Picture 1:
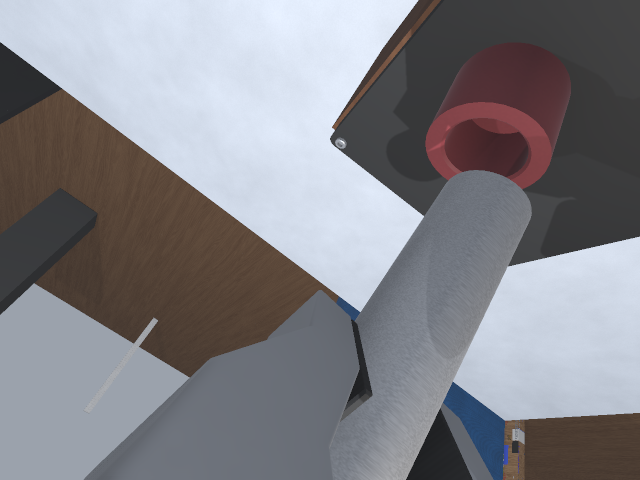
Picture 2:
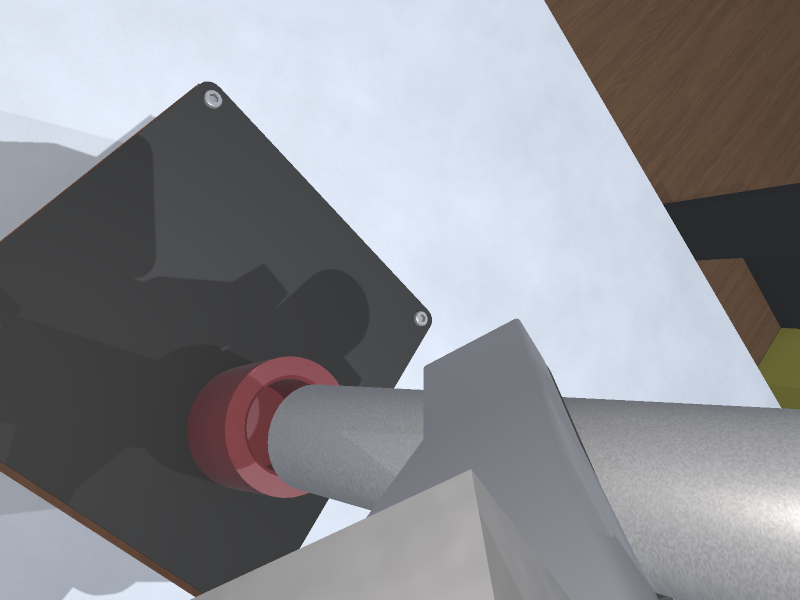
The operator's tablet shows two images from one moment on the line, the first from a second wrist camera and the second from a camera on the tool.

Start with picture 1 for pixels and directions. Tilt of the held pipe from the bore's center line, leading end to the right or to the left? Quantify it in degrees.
6.3° right
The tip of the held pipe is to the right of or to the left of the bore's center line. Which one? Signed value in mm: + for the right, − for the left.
+5.2
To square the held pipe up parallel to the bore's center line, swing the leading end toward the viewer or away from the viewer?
toward
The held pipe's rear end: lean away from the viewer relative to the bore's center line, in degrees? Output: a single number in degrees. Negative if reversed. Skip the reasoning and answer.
-4.8
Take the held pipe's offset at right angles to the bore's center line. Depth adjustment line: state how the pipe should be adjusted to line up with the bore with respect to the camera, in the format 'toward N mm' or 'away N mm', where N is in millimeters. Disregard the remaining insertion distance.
away 2.8 mm
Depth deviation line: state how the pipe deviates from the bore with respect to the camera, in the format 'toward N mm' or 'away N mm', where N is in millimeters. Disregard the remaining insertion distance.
toward 2.8 mm
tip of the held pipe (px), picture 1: (484, 205)
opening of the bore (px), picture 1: (483, 153)
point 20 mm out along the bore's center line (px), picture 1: (461, 204)
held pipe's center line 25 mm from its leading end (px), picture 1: (443, 277)
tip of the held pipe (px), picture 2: (313, 436)
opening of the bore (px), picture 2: (292, 425)
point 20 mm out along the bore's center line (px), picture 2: (334, 424)
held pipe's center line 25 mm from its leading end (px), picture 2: (393, 449)
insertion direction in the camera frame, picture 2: [-0.61, 0.18, 0.77]
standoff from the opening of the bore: 20.3 mm
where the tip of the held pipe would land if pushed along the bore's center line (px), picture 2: (271, 436)
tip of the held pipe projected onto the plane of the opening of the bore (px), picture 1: (505, 150)
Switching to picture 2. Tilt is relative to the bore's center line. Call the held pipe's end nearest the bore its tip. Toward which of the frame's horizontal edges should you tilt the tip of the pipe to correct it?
Toward the bottom edge
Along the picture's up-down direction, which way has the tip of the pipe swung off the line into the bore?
Upward
